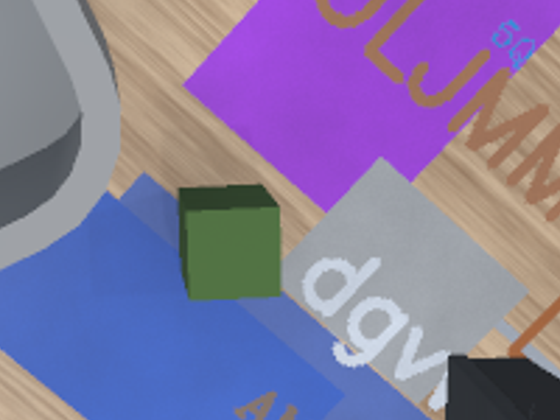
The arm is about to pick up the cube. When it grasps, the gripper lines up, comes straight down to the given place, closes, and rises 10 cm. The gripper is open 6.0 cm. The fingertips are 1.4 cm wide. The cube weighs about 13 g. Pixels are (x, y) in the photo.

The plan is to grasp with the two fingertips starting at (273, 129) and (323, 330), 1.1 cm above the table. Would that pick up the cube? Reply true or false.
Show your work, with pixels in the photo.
Way in: clear.
The fingers overlap it by 1.3 cm from their tips.
They only catch its edge, so the first finger pushes it aside.
Answer: false
